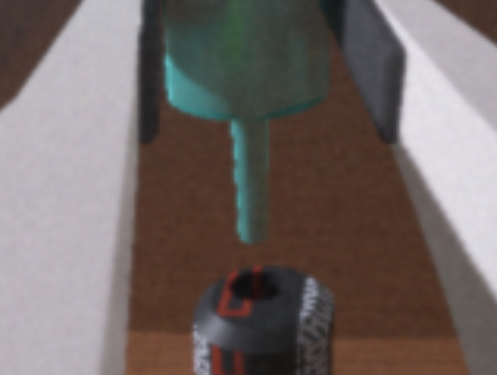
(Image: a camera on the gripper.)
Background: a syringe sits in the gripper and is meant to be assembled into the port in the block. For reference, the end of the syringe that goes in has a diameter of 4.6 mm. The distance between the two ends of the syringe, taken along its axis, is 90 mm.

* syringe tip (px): (253, 236)
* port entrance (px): (257, 285)
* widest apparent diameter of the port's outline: 58 px
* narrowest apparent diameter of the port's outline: 30 px
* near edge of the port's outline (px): (257, 301)
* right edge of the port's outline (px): (286, 284)
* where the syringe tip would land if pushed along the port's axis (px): (254, 273)
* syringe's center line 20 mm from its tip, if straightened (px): (249, 99)
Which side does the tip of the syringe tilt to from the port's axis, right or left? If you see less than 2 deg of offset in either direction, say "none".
none
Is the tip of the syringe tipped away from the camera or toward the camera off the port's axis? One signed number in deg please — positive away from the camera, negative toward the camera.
-0.2
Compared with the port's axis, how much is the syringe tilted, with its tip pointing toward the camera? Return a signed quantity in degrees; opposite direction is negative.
0.2
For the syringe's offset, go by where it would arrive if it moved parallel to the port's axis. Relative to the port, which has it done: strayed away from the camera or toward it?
away
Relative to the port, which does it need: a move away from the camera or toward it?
toward
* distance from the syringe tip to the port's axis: 3.2 mm
